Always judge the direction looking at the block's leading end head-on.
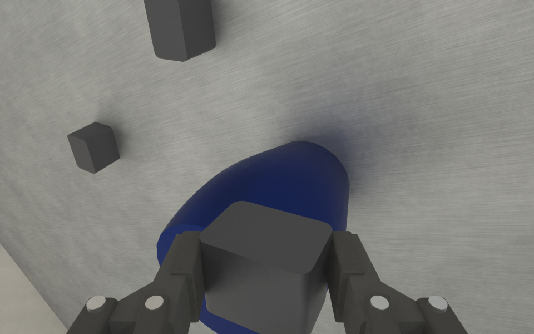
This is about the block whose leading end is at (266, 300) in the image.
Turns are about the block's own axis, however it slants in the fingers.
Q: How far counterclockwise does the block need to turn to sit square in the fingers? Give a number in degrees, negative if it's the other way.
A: -26
